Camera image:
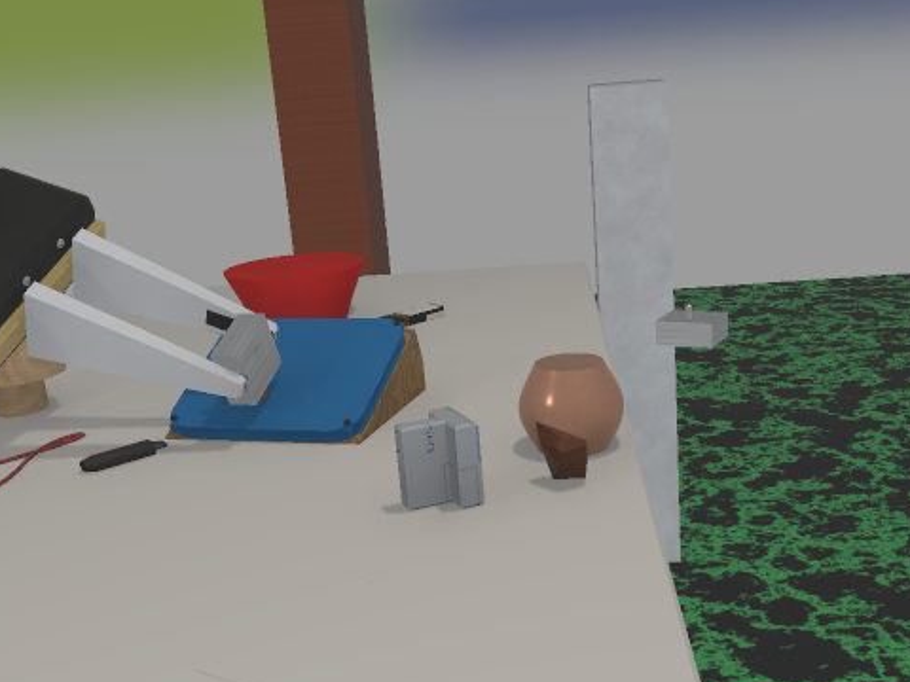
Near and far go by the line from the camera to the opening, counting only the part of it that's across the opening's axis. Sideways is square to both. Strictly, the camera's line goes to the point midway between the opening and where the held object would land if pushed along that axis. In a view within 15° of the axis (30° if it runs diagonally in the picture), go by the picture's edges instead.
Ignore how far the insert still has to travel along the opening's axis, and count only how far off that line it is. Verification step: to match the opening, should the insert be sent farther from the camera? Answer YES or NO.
YES

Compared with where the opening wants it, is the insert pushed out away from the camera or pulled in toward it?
Pulled in

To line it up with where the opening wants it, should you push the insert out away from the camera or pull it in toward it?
Push out
